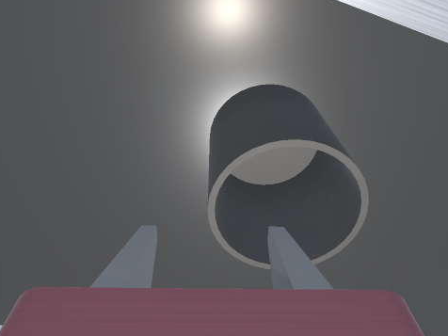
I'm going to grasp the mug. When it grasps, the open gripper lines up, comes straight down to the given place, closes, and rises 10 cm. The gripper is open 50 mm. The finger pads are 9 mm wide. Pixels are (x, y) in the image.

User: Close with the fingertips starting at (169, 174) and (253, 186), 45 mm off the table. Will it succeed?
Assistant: Yes
